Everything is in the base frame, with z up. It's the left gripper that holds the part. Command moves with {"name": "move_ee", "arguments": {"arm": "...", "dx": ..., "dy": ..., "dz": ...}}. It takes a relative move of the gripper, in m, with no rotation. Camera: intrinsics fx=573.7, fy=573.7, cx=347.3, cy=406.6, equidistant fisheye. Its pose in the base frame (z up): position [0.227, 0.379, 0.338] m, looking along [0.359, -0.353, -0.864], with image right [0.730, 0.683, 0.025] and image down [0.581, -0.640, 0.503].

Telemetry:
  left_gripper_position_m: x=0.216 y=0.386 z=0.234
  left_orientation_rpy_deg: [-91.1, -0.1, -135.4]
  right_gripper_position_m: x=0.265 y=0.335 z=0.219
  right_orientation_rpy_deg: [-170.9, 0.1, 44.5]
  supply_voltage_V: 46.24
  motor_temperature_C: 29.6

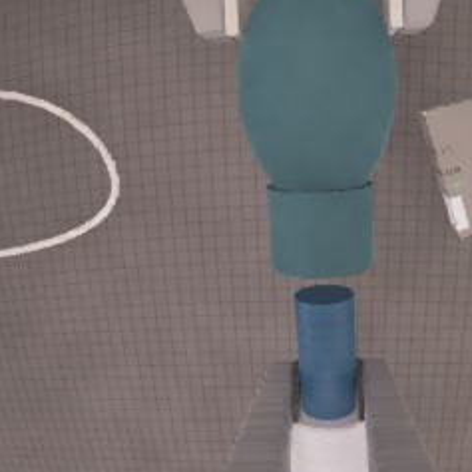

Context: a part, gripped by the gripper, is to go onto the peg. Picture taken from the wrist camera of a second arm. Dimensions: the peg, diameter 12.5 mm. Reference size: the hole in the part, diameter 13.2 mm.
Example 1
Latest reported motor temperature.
29.6 C
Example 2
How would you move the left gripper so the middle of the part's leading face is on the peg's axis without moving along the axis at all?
{"name": "move_ee", "arguments": {"arm": "left", "dx": 0.000, "dy": 0.000, "dz": -0.008}}
